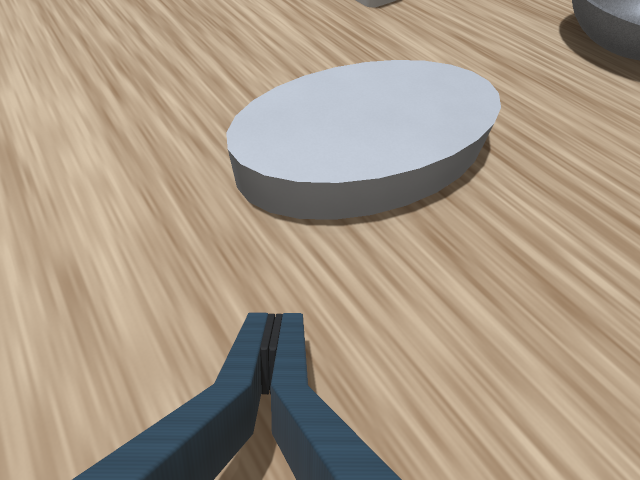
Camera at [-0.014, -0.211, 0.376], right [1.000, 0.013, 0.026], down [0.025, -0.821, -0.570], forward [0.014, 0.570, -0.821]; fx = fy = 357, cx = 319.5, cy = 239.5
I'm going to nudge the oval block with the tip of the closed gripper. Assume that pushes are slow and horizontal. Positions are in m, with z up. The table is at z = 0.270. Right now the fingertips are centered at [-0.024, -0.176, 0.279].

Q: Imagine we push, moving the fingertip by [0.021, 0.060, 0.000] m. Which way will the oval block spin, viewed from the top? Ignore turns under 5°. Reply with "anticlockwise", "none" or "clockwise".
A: none

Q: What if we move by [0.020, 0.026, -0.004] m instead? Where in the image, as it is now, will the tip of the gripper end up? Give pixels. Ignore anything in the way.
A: [343, 265]

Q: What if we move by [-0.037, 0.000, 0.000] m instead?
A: [142, 331]

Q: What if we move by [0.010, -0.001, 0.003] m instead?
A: [312, 335]

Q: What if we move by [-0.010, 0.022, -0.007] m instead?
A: [253, 274]
